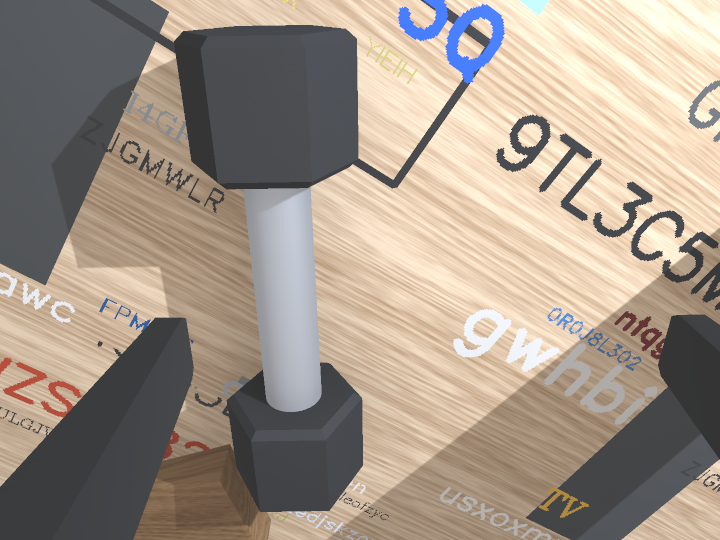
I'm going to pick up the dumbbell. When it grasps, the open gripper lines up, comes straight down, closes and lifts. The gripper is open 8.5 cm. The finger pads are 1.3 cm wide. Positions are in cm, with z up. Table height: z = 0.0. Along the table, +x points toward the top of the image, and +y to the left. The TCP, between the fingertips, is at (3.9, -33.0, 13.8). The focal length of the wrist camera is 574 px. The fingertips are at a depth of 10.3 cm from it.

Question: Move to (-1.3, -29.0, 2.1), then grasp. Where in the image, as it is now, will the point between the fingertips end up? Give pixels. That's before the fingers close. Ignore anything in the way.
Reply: (285, 287)

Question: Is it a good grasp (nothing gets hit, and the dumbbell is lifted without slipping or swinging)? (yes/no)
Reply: yes

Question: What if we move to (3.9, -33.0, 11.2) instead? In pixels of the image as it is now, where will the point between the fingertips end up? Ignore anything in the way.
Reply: (414, 275)

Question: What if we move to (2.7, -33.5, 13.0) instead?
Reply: (441, 369)

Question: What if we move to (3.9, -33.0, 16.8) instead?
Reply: (454, 467)
